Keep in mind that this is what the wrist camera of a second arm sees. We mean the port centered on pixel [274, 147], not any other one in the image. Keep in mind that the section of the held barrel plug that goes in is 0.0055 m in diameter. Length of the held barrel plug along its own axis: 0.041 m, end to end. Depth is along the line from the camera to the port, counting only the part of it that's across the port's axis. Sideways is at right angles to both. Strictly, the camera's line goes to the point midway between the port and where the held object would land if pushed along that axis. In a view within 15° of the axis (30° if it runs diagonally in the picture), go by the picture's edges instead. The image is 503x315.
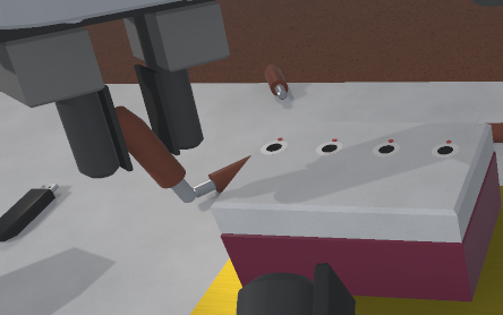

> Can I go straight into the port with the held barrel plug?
No. Swing the held barrel plug's rear end 14 degrees to the right and 7 degrees further from the camera, pivoting on its leading end. Shift the held barrel plug 34.8 mm to the right and 23.1 mm further from the camera. Then push it straight in.
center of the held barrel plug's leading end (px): (190, 198)
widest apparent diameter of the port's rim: 16 px
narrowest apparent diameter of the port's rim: 7 px
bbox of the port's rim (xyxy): [266, 143, 282, 151]
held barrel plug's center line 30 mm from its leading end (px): (137, 137)
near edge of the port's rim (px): (275, 150)
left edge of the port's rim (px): (266, 149)
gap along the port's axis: 2.2 mm
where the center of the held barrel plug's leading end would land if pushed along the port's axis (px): (193, 203)
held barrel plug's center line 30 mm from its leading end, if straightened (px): (157, 123)
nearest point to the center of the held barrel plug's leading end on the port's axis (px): (272, 142)
